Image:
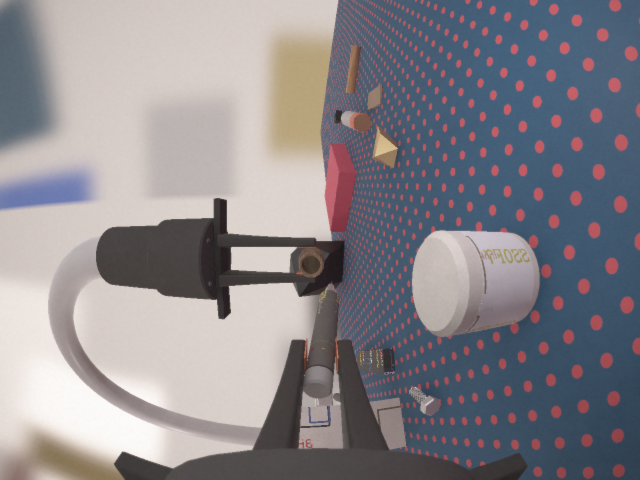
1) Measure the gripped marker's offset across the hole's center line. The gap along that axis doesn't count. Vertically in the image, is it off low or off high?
Low
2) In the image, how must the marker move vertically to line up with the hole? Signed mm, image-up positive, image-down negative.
+10.5 mm
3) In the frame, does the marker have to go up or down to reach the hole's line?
It has to go up in the frame.
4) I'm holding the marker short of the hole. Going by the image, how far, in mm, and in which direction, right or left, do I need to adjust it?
13.9 mm, left
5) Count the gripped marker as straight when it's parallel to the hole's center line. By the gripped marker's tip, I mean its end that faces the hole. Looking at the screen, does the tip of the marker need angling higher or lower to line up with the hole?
Lower
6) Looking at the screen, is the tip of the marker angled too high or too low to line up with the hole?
Too high
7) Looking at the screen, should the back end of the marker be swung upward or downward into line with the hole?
upward
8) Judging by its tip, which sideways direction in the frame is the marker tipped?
Right
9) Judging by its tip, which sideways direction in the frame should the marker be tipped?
Left
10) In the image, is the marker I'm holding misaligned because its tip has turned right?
Yes
